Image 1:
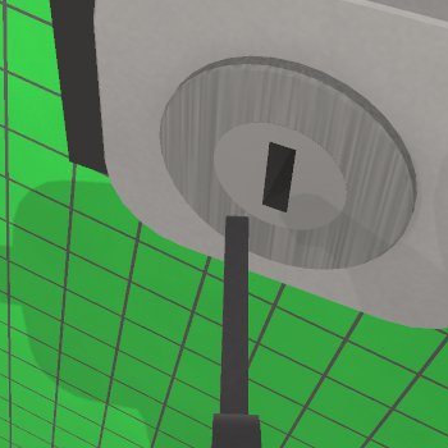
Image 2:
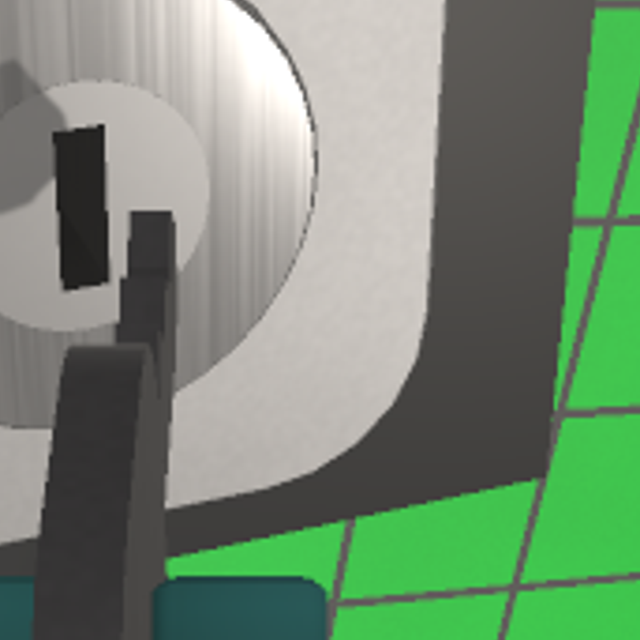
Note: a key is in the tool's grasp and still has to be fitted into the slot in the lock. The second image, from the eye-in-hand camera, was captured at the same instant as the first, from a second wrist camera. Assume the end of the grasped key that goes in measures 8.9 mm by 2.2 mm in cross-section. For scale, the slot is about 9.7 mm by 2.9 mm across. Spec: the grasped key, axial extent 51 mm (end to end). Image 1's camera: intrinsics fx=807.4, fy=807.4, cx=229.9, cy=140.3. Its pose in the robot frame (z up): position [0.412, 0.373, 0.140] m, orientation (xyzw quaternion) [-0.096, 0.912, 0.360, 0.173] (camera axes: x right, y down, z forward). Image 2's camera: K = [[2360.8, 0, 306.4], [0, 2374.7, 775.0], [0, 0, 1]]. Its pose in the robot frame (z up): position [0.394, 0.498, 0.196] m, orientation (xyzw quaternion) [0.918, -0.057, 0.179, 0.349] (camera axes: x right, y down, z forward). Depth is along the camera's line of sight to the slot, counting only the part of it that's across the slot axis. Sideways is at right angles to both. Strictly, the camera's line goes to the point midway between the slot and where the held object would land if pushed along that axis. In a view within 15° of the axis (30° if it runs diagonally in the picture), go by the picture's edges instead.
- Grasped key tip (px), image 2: (155, 244)
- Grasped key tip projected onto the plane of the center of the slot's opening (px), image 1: (260, 179)
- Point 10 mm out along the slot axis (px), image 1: (243, 245)
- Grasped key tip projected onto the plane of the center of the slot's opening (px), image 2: (114, 185)
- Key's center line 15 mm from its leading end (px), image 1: (233, 353)
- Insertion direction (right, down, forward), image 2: [-0.37, -0.62, 0.69]
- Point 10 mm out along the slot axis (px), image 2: (139, 297)
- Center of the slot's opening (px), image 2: (82, 209)
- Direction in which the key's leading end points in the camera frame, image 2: [0.00, -0.68, 0.74]
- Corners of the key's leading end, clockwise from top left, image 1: (225, 215), (247, 216), (246, 233), (225, 233)
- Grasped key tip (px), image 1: (236, 224)
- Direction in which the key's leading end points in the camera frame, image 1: [0.02, -0.67, 0.74]
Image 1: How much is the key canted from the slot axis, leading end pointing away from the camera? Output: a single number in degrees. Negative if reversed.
+7
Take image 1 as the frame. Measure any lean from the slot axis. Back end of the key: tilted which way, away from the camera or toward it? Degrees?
Toward the camera, 7°
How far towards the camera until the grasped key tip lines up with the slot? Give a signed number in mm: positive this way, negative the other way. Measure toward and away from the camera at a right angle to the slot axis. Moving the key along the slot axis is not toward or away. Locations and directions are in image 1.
+2
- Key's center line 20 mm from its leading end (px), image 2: (135, 464)
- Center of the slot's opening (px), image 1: (278, 178)
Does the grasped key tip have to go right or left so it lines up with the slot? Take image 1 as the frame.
Right
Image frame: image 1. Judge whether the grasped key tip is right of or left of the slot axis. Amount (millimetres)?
2 mm left
